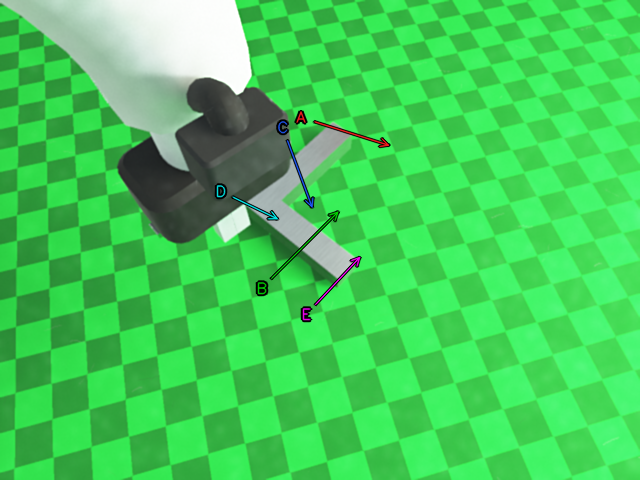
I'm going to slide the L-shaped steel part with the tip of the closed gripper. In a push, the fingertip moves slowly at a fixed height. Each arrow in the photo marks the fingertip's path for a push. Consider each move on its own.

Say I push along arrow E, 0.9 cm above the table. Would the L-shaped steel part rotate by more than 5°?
Yes

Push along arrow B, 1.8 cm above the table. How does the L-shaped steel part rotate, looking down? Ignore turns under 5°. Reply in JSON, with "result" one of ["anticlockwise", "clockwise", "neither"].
{"result": "anticlockwise"}

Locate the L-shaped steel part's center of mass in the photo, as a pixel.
[303, 201]

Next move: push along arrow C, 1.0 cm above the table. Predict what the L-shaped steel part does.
It slides, and turns clockwise by about 10° (seen from above).

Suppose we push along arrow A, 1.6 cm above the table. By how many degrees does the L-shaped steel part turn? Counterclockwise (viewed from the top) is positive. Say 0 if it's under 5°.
-29
